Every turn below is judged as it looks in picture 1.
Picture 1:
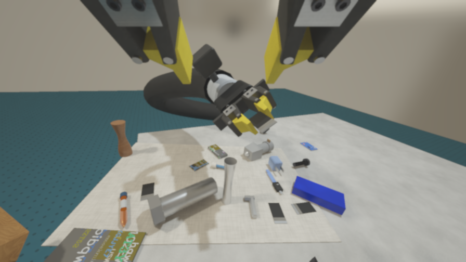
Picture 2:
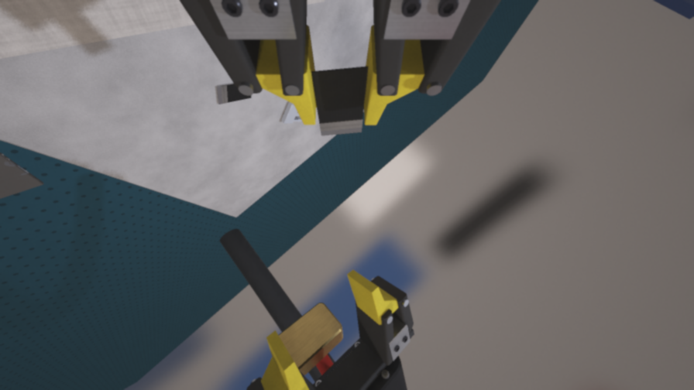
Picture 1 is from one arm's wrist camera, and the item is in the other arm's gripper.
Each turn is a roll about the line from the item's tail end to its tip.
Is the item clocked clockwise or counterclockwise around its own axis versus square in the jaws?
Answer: Clockwise
